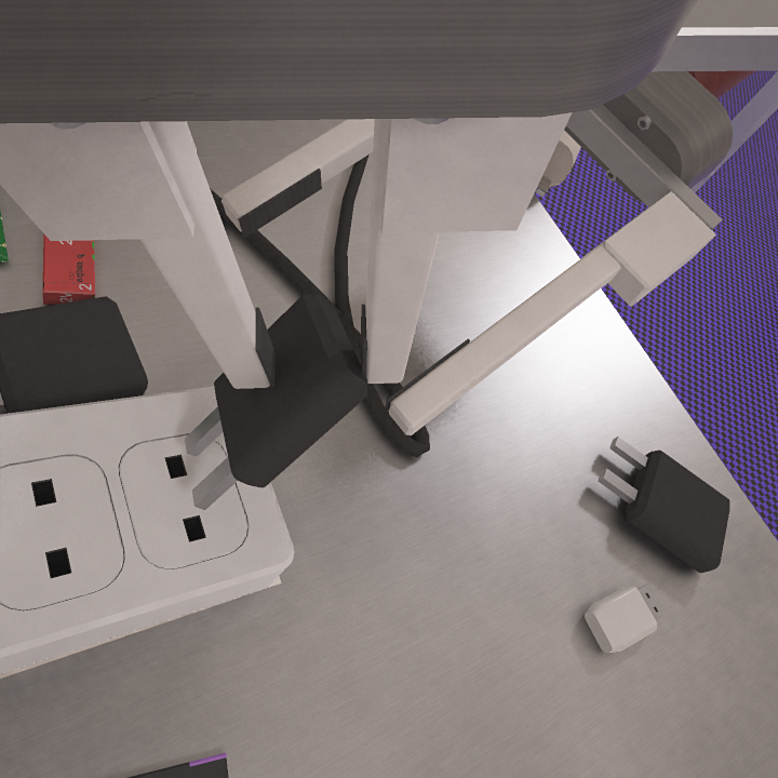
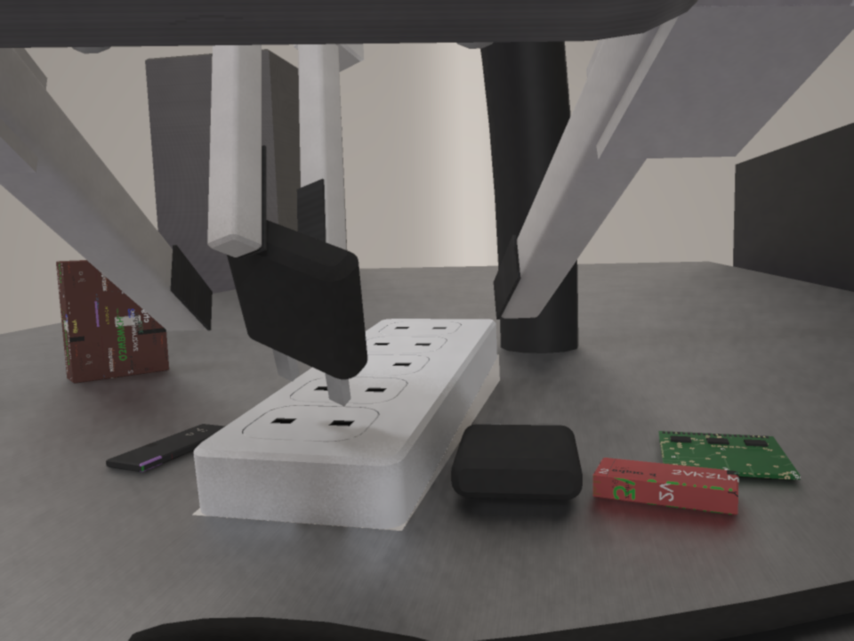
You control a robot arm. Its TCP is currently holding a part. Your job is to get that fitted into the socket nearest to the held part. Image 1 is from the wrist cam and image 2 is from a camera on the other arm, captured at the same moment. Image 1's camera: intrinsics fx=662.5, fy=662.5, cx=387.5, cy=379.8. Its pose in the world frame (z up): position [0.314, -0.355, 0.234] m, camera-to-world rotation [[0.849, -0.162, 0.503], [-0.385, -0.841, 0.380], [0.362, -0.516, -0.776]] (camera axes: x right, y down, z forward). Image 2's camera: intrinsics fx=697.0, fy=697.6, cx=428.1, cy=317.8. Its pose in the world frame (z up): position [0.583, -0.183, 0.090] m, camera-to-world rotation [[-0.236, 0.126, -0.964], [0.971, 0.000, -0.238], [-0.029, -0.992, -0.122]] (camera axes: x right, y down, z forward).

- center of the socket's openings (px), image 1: [185, 496]
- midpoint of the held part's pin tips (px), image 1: [193, 473]
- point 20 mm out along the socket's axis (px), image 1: [198, 470]
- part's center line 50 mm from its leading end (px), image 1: [304, 369]
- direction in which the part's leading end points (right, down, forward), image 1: [-0.72, 0.64, 0.26]
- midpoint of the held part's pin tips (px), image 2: [314, 387]
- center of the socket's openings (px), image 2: [312, 421]
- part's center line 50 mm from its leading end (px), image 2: [294, 279]
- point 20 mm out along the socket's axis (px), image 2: [307, 367]
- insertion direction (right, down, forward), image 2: [0.05, 0.98, 0.19]
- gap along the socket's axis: 12.9 mm
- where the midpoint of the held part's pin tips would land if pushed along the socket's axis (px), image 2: [317, 422]
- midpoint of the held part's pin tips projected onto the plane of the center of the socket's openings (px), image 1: [185, 490]
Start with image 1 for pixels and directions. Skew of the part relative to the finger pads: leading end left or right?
left
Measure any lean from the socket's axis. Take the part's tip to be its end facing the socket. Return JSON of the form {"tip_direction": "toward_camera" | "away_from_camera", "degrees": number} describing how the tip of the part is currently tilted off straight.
{"tip_direction": "toward_camera", "degrees": 28.7}
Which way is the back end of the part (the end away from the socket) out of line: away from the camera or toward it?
Away from the camera
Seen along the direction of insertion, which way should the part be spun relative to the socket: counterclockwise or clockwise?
It should be spun counterclockwise.
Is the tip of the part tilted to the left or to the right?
The tip is tilted to the left.
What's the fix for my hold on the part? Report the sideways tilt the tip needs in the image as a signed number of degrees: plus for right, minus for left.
17.8°
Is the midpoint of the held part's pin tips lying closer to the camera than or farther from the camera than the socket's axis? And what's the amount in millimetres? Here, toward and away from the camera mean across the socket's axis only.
farther, 2.0 mm
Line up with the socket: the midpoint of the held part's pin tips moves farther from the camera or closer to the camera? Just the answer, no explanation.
closer
